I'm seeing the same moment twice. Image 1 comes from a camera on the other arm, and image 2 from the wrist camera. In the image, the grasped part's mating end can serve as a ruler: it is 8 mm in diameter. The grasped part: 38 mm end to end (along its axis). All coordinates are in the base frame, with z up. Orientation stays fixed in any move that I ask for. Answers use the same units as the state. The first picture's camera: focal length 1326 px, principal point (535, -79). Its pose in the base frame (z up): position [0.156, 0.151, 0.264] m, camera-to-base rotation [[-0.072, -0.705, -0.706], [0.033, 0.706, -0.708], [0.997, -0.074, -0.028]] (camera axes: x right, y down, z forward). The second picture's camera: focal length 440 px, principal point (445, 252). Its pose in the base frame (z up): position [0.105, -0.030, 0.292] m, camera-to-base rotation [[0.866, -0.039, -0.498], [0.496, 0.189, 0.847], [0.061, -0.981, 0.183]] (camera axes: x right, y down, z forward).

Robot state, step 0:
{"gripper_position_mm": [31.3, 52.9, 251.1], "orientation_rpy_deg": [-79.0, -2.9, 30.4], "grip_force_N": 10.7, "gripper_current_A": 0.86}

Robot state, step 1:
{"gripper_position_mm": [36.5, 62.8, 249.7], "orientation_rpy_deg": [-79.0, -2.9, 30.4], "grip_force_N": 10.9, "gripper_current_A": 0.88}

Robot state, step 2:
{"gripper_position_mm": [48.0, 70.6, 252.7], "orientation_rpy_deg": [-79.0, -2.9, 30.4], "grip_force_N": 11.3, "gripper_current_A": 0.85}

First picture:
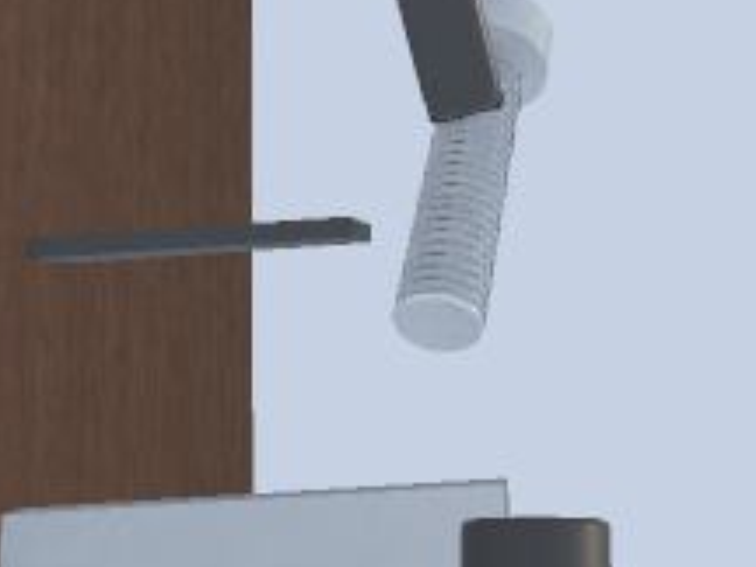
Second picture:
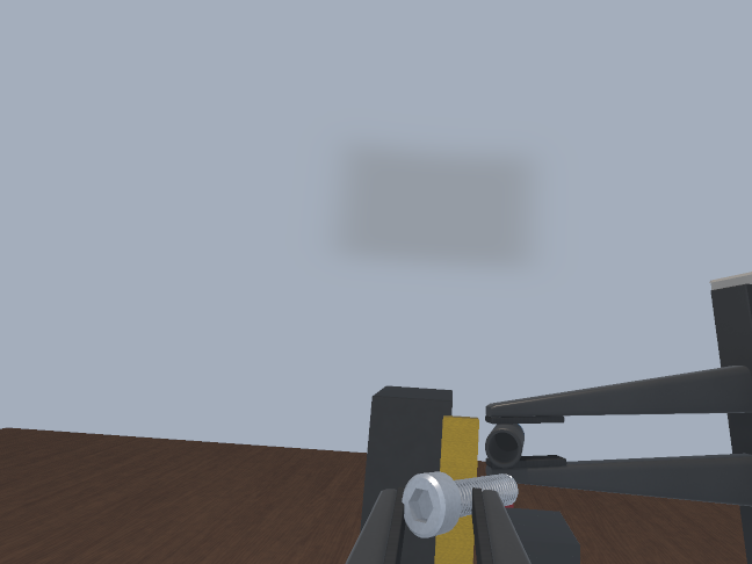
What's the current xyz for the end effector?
[48.0, 70.6, 252.7]
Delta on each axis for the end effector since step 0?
[16.7, 17.7, 1.6]
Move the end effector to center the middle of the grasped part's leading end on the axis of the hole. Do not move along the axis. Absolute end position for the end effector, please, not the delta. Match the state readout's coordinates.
[45.7, 70.3, 260.8]
